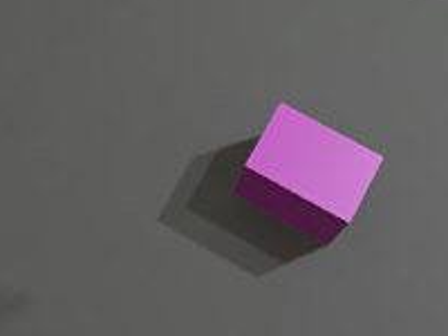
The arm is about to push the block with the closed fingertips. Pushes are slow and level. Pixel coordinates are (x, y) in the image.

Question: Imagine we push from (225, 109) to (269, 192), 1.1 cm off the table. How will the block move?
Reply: It slides, and turns counterclockwise by about 25° (seen from above).
